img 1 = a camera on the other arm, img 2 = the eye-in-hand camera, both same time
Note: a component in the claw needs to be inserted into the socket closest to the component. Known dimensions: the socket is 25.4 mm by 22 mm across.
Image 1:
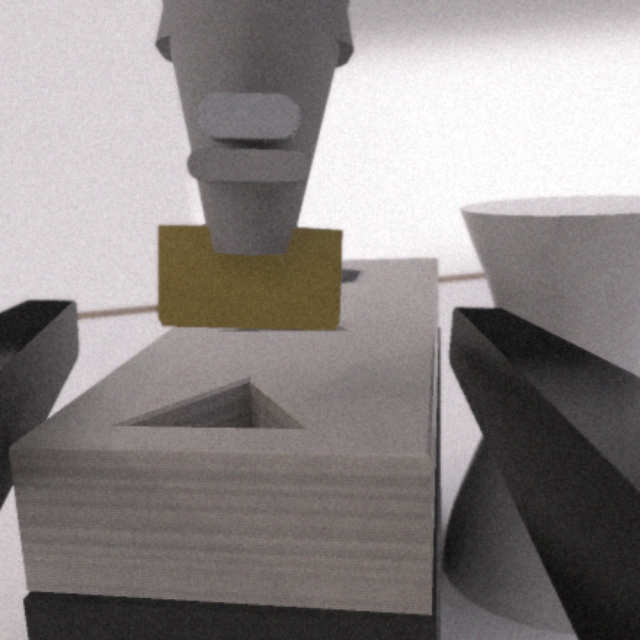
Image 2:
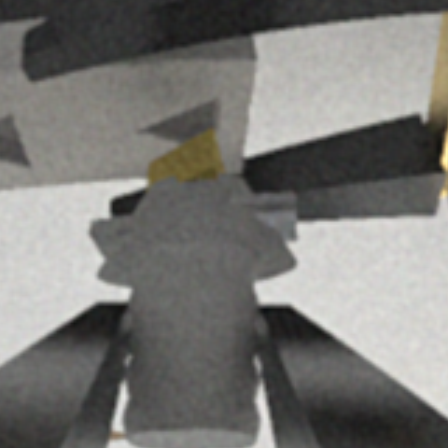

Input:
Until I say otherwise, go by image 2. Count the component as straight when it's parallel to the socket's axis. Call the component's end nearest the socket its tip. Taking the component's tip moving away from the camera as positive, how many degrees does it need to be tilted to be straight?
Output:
-3.8°
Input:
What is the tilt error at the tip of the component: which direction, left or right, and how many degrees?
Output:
Right, 4.6°
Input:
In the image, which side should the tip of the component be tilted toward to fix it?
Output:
Left
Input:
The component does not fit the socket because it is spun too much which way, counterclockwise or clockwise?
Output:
counterclockwise
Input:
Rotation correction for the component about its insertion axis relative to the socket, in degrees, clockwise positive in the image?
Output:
+11.3
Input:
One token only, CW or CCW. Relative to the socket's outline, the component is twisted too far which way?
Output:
CCW
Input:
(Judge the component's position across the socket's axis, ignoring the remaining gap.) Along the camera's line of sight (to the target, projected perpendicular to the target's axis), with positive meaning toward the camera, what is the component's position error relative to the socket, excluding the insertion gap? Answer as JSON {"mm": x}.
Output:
{"mm": 4.1}
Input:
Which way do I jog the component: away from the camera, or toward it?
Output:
away
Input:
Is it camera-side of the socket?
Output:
Yes.
